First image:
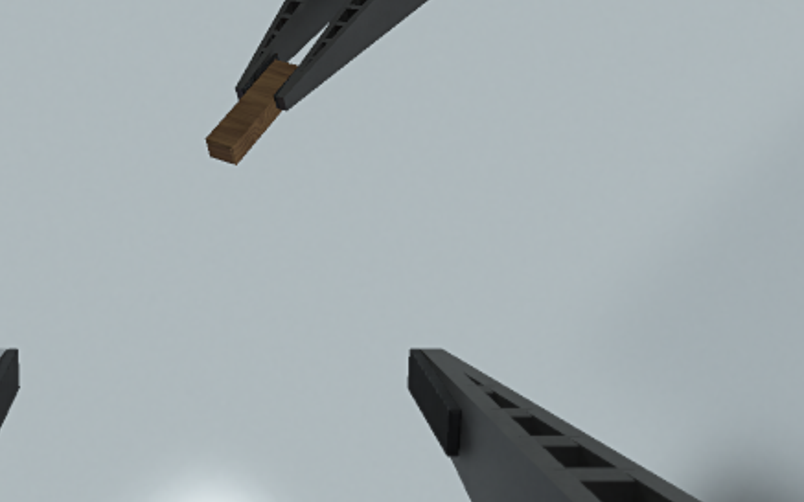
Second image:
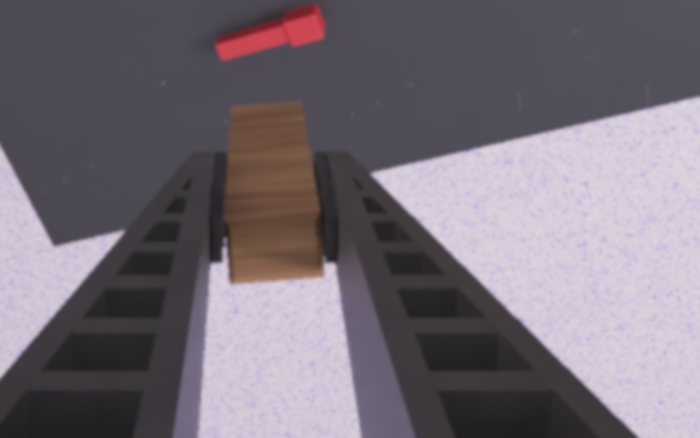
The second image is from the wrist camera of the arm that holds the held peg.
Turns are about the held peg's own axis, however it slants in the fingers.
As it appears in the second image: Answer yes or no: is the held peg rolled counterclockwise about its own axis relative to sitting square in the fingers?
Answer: yes

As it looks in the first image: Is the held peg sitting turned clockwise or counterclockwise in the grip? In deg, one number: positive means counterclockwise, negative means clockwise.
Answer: -5

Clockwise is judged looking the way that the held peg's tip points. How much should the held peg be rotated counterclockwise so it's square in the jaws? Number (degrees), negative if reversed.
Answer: -5
